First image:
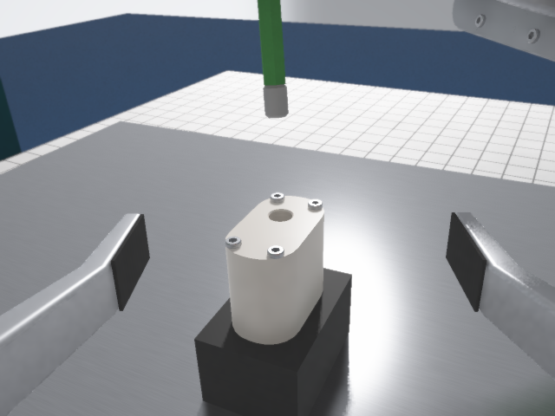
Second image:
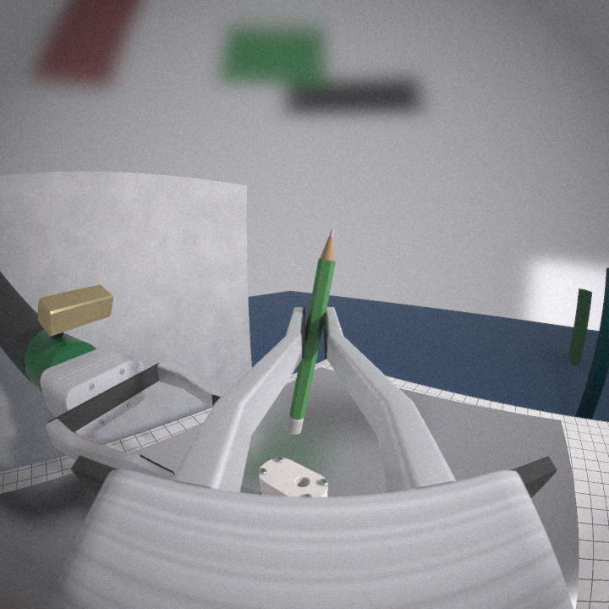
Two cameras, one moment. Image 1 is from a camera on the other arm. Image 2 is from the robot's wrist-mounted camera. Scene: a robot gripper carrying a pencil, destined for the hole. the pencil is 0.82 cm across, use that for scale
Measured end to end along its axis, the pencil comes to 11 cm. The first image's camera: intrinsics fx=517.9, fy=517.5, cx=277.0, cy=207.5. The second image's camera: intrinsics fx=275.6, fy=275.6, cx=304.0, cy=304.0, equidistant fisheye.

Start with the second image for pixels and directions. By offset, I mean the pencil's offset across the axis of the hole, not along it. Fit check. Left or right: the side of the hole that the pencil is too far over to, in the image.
Left

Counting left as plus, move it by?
-4.5 mm

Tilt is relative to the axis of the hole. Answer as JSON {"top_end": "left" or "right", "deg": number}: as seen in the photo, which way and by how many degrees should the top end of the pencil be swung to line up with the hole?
{"top_end": "left", "deg": 10}

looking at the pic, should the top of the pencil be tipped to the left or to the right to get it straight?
left

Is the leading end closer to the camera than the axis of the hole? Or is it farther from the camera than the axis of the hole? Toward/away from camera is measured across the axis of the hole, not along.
farther

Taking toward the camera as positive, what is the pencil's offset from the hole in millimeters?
-1.3 mm

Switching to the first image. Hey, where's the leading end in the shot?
(277,116)

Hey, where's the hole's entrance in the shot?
(280,215)

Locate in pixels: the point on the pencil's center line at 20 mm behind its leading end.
(272,56)

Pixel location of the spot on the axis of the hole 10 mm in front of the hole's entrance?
(279,192)

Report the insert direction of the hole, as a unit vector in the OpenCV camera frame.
[0.03, 0.88, 0.47]

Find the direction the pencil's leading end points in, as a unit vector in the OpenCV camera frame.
[0.07, 0.95, 0.31]

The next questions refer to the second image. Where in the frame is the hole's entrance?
(302,481)

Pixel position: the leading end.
(293,431)

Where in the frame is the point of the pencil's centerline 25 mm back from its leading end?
(301,394)

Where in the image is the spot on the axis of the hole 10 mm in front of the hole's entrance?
(302,471)

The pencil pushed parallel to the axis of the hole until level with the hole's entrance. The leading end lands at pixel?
(295,480)

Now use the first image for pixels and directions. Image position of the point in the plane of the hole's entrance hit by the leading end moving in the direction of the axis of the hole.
(280,221)
